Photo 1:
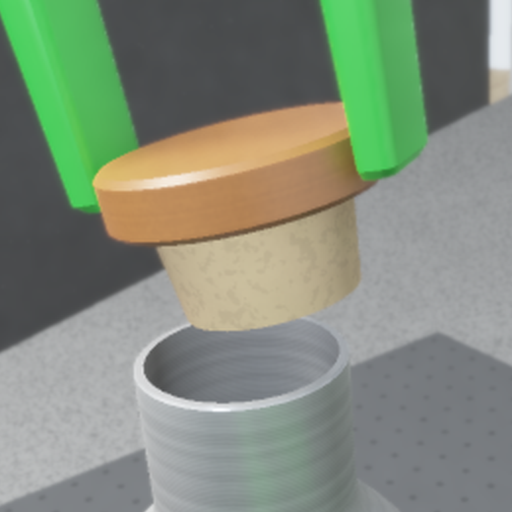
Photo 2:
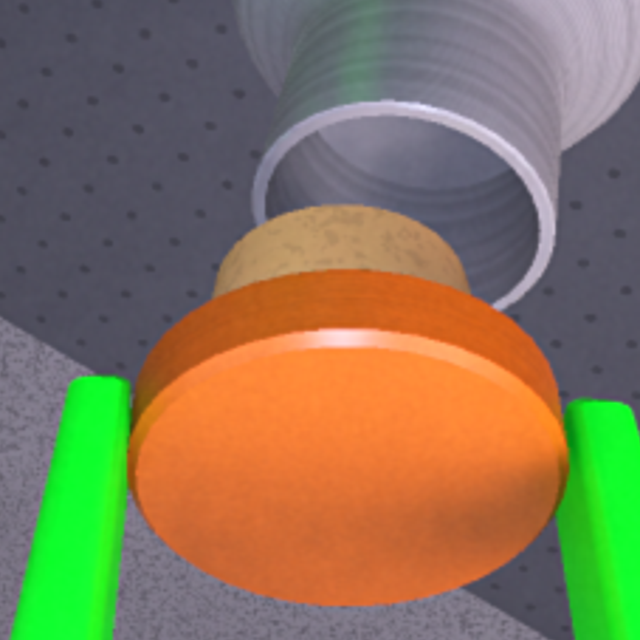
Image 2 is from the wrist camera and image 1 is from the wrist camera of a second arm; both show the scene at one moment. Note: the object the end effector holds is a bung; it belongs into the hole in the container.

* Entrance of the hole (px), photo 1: (241, 354)
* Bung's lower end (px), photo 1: (274, 295)
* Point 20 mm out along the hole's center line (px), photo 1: (228, 230)
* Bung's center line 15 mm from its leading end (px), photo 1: (249, 198)
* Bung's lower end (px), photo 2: (340, 296)
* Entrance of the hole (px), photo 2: (400, 223)
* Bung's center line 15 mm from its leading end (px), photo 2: (344, 411)
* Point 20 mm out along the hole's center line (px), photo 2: (374, 362)
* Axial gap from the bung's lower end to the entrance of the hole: 9.2 mm
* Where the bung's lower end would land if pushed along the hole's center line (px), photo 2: (353, 236)
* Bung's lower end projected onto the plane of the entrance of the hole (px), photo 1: (279, 350)
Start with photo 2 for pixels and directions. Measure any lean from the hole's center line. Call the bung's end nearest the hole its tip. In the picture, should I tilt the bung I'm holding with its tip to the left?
No
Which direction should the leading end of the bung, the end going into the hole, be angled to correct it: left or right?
right
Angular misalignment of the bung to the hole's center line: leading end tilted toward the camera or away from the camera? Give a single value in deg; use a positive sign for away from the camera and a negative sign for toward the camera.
0
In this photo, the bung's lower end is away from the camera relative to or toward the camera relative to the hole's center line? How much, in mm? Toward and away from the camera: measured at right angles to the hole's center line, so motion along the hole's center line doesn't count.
3.3 mm away
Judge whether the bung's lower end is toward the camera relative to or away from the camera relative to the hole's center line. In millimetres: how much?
3.3 mm away
